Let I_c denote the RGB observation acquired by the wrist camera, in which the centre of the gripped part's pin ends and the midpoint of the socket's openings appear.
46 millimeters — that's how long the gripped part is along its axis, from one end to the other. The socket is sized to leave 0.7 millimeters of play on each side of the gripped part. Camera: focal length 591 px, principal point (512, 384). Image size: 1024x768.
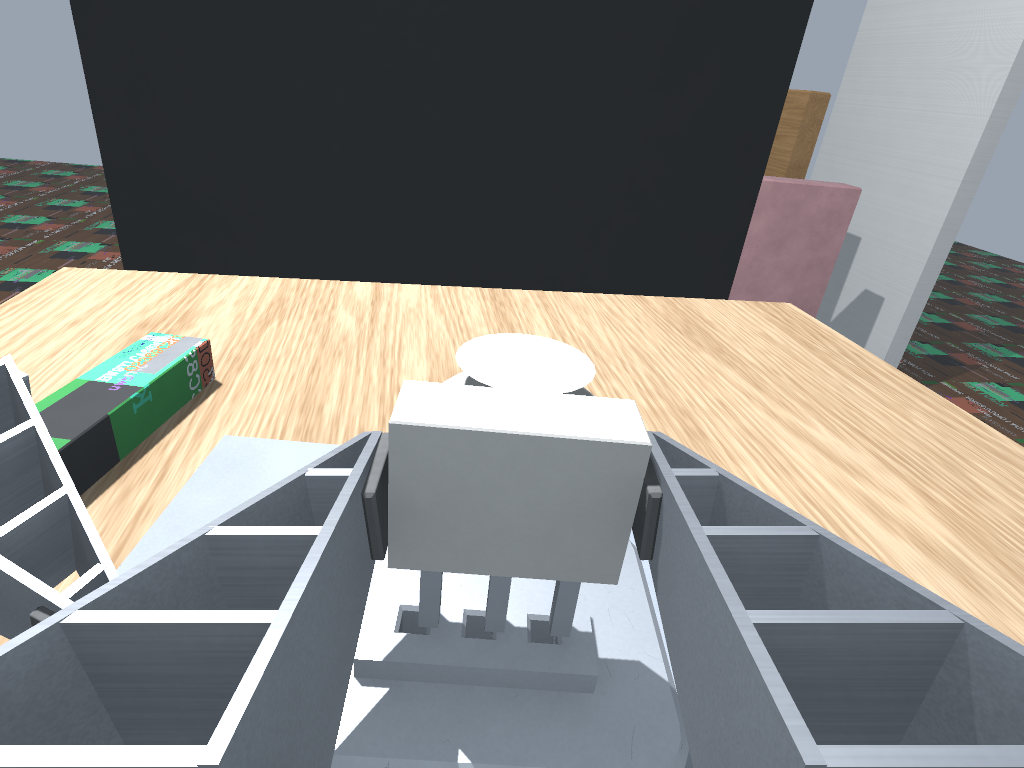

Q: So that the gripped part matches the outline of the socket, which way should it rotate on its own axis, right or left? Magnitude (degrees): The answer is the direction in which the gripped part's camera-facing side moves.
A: 0.0°
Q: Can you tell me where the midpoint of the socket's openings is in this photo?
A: (479, 624)
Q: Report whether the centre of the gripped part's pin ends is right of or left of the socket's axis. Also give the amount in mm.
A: 2.7 mm right
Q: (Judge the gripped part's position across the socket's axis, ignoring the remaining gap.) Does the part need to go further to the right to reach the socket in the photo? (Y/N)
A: N
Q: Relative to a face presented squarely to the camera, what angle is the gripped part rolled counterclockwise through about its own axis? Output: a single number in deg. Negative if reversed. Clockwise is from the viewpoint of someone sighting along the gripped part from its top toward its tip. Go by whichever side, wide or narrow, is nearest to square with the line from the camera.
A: 4.4
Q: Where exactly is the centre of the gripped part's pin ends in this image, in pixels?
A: (494, 623)
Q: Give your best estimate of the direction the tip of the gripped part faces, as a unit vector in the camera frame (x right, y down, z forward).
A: [-0.10, 0.88, 0.46]
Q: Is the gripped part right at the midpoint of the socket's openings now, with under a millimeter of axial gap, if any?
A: Yes
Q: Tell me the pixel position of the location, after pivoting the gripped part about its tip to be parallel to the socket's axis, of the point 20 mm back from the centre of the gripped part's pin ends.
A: (505, 541)
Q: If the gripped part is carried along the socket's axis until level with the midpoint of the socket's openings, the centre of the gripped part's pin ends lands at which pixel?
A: (494, 624)
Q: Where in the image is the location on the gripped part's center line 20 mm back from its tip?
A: (504, 541)
